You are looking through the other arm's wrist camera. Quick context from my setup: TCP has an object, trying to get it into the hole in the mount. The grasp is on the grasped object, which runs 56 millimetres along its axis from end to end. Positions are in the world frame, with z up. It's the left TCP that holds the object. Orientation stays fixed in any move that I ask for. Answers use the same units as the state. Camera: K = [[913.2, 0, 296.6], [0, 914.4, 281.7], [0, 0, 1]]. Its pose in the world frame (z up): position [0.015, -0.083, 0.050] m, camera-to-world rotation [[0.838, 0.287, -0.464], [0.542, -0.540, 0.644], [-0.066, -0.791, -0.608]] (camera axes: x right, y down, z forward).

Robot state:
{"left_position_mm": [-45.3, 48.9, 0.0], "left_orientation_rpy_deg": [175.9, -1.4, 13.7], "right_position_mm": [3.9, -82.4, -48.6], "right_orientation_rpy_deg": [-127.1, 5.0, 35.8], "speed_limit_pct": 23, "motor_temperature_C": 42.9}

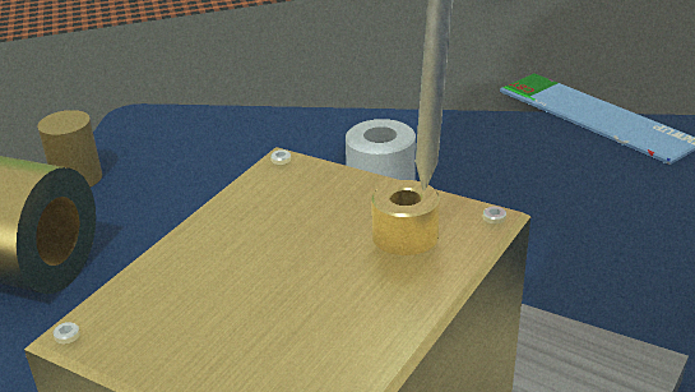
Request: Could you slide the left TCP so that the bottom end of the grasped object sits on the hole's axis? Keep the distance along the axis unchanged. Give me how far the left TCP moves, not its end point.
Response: [-4.1, 0.6, 0.0]
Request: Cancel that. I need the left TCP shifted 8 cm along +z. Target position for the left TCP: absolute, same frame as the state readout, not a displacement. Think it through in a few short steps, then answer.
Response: Now at [-45.3, 48.9, 0.0]
Move by [0.0, 0.0, 80.0]
x: -45.3 + 0.0 = -45.3
y: 48.9 + 0.0 = 48.9
z: 0.0 + 80.0 = 80.0
So: [-45.3, 48.9, 80.0]
